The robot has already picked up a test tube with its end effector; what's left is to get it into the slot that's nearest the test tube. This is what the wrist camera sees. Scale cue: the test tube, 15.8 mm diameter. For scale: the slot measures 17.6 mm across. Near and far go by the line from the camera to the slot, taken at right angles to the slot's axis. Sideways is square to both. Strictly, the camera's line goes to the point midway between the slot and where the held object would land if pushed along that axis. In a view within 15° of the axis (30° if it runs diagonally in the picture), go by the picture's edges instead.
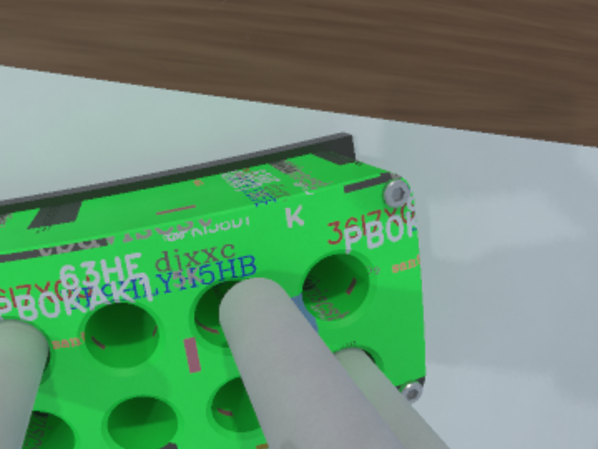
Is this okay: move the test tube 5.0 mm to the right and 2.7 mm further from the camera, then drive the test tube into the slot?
No. That move goes the wrong way. Move the test tube 5.0 mm to the left and 2.7 mm further from the camera. Then slide it straight in.
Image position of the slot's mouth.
(232, 317)
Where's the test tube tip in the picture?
(253, 309)
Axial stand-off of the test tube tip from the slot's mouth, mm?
7.2 mm
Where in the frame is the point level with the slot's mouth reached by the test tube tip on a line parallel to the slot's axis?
(247, 298)
